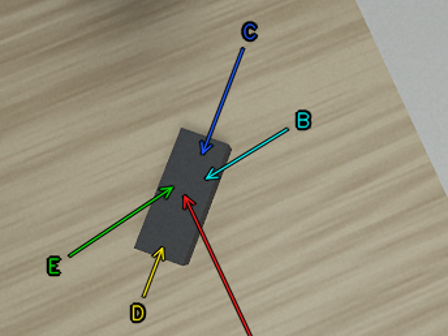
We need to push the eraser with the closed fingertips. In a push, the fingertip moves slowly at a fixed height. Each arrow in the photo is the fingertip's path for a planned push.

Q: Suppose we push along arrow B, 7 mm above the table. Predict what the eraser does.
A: It slides, and turns counterclockwise by about 20° (seen from above).
